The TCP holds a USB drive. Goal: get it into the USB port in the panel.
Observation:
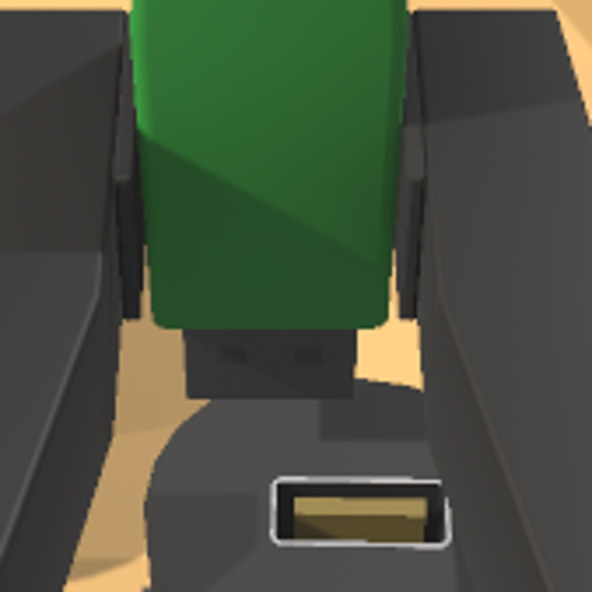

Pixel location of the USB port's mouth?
(360, 512)
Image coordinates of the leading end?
(270, 374)
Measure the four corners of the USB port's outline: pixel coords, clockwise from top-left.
(276, 481), (443, 484), (446, 543), (275, 540)
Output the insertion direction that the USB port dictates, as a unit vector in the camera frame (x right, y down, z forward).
[0.00, 0.70, 0.72]
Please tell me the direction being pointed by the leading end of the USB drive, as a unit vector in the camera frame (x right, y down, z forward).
[0.00, 0.70, 0.72]
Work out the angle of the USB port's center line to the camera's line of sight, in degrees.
30°
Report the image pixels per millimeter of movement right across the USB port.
13.7
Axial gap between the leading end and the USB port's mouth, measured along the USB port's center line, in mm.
8.8 mm
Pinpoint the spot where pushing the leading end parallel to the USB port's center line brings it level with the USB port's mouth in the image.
(270, 440)
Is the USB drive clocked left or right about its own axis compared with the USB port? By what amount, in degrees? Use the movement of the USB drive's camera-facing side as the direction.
Right, 1°
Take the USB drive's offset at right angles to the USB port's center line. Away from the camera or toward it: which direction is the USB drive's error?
Away from the camera.
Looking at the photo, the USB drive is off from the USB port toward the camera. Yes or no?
No
